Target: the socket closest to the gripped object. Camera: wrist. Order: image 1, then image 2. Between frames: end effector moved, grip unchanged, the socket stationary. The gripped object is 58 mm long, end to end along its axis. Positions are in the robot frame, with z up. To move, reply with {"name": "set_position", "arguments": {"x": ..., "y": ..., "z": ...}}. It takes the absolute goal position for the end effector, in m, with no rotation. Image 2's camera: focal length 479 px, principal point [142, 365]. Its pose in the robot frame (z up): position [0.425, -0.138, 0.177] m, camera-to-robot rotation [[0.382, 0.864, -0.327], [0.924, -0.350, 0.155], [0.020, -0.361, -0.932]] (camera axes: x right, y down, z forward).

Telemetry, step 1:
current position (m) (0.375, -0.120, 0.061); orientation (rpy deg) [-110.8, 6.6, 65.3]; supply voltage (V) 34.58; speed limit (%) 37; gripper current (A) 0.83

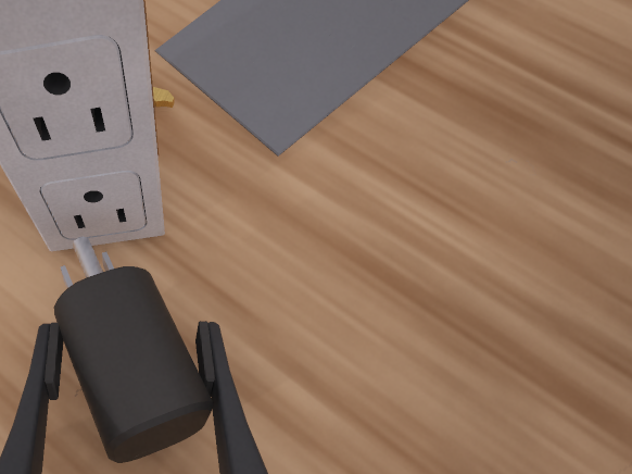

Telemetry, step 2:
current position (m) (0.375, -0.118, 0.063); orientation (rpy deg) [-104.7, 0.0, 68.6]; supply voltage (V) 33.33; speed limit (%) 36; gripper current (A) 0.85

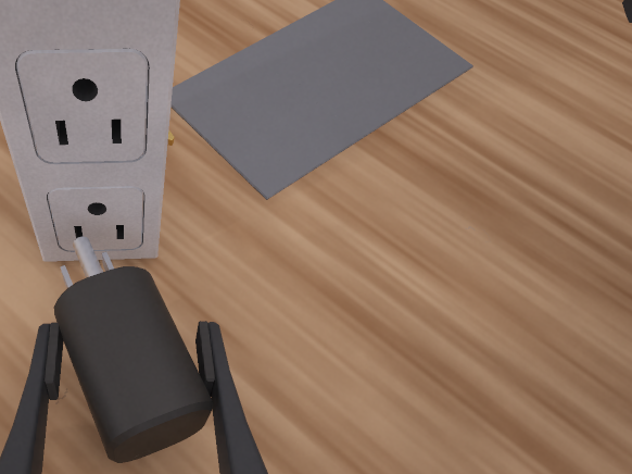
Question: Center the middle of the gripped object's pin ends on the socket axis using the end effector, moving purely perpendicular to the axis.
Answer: {"name": "set_position", "arguments": {"x": 0.377, "y": -0.114, "z": 0.061}}
